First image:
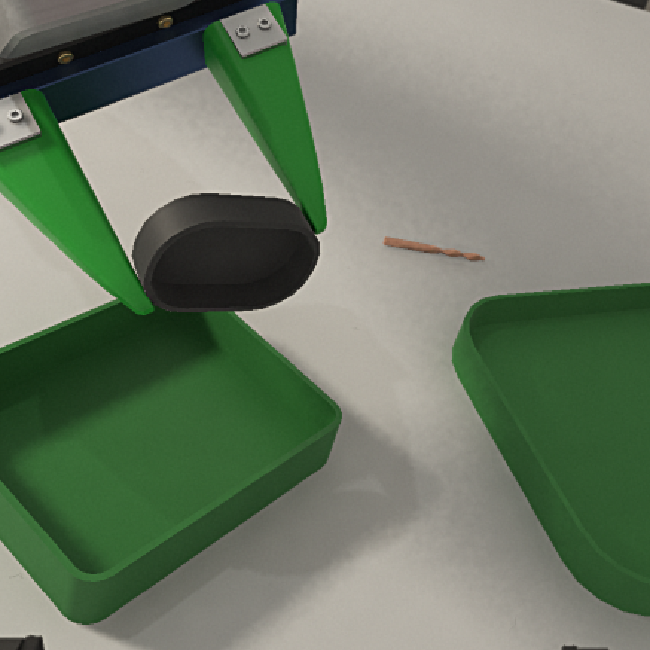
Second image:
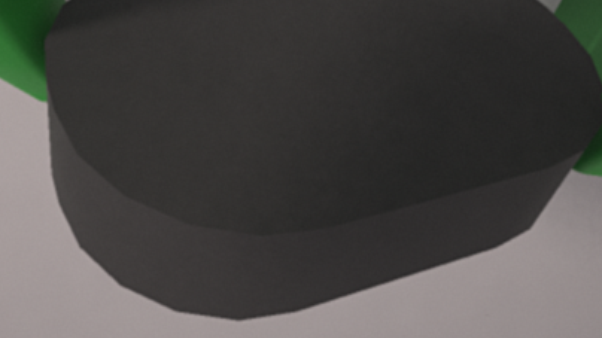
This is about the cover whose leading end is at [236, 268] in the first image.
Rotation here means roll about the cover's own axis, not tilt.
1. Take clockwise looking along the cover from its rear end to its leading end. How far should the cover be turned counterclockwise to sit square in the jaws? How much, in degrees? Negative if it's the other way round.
-30

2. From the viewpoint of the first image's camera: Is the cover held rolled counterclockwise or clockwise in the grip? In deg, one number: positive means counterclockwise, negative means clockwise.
-30

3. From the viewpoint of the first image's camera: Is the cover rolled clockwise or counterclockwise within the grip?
Clockwise

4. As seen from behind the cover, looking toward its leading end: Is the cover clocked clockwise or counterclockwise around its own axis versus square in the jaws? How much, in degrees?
30° counterclockwise
